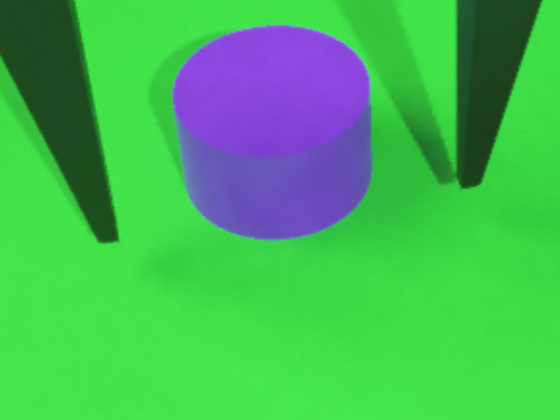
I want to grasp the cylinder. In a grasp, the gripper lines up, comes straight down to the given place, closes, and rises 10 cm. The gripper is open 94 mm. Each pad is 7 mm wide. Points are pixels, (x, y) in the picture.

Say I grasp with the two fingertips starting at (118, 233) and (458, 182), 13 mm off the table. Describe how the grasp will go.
It slips out as the fingers close.
